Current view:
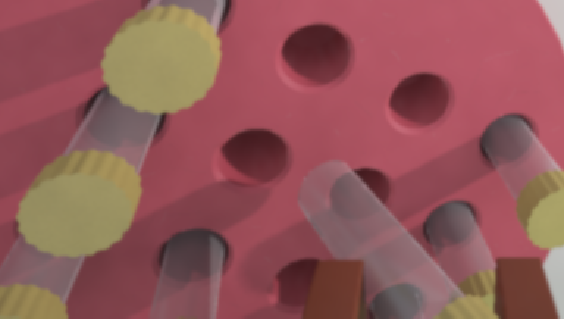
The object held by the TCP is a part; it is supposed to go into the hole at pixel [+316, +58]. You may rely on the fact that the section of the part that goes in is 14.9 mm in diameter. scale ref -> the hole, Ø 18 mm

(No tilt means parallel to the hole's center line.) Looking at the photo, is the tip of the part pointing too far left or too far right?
It's pointing too far left.
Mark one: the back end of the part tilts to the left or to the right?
right
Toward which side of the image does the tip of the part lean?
Left
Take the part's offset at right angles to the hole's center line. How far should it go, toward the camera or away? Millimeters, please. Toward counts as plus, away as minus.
+30.2 mm
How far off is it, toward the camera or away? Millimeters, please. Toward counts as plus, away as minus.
-30.2 mm
